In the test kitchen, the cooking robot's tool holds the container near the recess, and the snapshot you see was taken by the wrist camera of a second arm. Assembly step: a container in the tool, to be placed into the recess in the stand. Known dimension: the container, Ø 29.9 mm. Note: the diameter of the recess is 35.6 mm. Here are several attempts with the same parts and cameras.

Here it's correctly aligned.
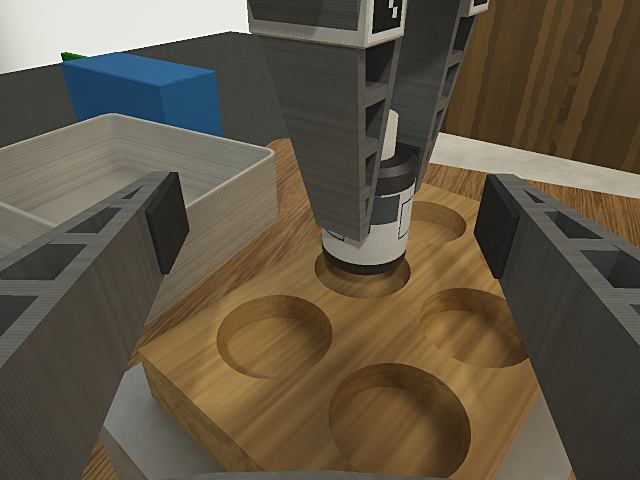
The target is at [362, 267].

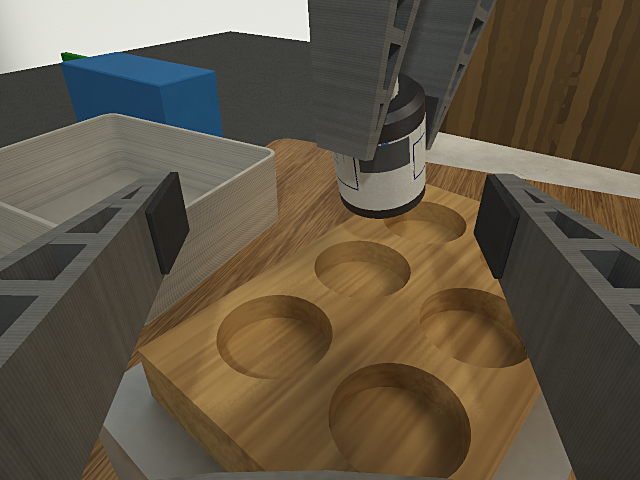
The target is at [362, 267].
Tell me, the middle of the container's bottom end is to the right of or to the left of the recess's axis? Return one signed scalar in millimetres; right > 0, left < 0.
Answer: 5.1
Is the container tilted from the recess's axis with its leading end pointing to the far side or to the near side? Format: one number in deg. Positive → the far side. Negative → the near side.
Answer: 14
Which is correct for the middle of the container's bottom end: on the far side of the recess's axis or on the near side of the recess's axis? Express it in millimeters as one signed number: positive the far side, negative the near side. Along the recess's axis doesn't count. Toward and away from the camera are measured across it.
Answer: 9.9
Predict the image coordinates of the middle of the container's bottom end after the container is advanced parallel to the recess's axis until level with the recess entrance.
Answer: [376, 253]
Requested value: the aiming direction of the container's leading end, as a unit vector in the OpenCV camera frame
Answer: [0.17, 0.68, 0.71]

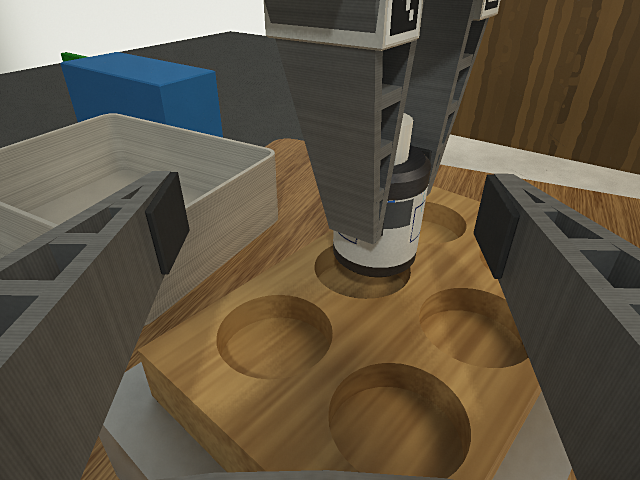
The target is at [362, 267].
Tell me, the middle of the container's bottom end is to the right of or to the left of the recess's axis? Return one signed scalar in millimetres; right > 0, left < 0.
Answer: 3.8
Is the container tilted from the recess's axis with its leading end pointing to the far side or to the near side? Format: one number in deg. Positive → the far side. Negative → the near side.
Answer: 2
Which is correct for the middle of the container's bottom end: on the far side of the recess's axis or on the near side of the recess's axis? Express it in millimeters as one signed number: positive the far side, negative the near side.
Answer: 1.2
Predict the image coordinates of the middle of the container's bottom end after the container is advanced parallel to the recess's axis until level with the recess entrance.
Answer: [372, 266]
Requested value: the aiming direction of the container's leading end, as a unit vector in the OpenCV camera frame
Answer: [-0.02, 0.82, 0.58]

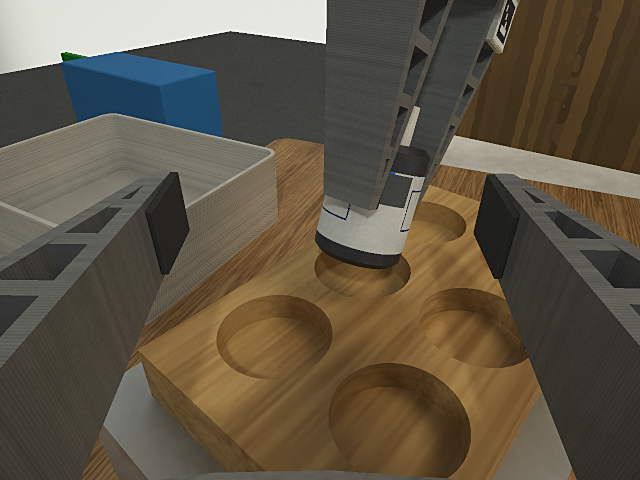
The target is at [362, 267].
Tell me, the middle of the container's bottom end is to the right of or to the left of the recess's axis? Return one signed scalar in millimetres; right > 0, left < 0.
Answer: -2.8
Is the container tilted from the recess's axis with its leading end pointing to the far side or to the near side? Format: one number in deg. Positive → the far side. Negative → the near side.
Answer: -19
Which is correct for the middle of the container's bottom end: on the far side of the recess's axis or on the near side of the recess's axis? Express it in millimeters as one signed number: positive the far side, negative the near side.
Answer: -7.7
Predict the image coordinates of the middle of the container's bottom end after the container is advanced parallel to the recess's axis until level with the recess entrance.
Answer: [353, 279]
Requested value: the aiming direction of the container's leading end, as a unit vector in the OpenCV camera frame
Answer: [-0.23, 0.94, 0.27]

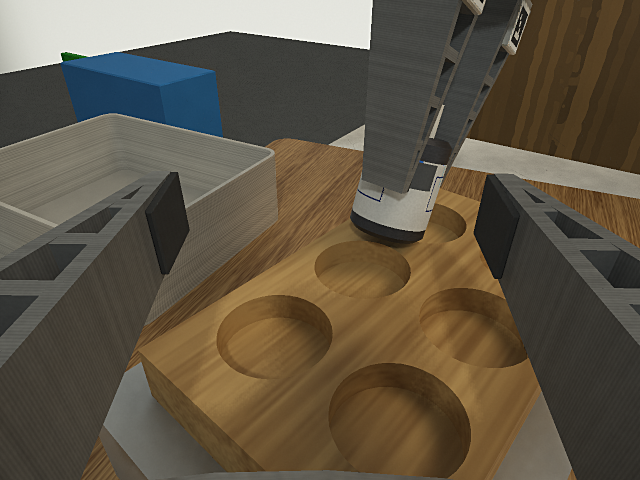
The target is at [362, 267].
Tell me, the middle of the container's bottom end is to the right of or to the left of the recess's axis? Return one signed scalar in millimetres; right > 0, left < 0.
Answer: 7.4
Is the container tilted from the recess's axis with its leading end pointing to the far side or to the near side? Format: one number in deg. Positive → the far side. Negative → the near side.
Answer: -17
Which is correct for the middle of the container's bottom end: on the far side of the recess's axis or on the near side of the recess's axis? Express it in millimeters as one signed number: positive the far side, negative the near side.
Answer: 19.2
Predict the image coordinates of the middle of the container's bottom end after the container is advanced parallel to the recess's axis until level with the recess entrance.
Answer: [383, 240]
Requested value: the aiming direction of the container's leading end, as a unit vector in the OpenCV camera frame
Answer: [-0.24, 0.92, 0.31]

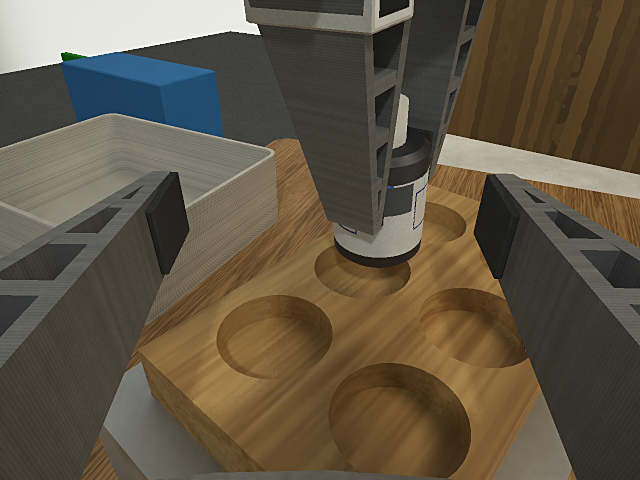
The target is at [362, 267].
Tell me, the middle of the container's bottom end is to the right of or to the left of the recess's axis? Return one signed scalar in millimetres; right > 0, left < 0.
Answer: 4.5
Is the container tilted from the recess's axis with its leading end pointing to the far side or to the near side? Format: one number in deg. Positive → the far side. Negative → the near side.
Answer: 3
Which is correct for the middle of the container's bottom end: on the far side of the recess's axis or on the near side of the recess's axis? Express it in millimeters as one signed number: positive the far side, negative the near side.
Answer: -2.1
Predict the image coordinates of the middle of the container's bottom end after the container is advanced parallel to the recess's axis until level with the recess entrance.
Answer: [374, 271]
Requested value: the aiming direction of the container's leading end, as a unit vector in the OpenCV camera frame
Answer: [0.04, 0.81, 0.59]

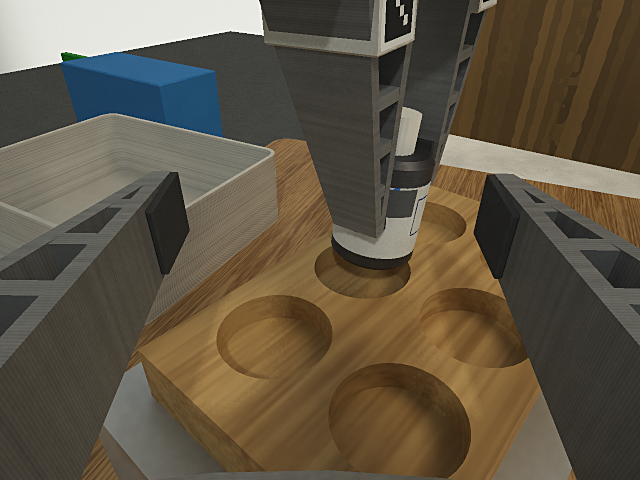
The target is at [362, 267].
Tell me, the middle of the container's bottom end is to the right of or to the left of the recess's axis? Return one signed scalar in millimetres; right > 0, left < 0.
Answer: 2.6
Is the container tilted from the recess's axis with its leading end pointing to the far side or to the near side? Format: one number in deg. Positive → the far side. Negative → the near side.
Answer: -5
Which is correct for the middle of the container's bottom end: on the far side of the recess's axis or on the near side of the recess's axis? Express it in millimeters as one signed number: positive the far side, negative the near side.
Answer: 2.9
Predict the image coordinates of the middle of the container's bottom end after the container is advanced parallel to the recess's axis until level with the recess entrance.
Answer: [369, 263]
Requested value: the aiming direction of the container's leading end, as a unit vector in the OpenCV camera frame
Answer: [-0.12, 0.86, 0.49]

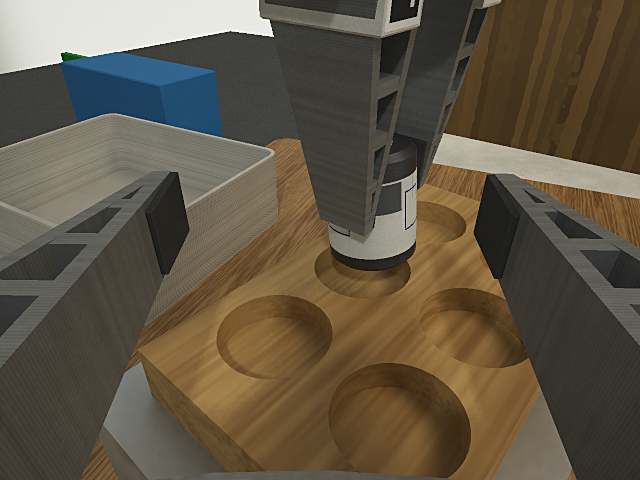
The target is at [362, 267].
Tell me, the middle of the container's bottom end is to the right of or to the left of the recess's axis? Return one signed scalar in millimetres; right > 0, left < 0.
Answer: 3.3
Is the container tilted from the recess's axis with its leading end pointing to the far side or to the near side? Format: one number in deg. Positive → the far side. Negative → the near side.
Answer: -3
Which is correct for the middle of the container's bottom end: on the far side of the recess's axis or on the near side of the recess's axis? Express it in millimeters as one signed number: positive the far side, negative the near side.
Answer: -1.9
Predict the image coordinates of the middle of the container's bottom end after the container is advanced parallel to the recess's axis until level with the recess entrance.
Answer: [371, 271]
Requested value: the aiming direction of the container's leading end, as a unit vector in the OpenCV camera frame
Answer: [0.09, 0.87, 0.49]
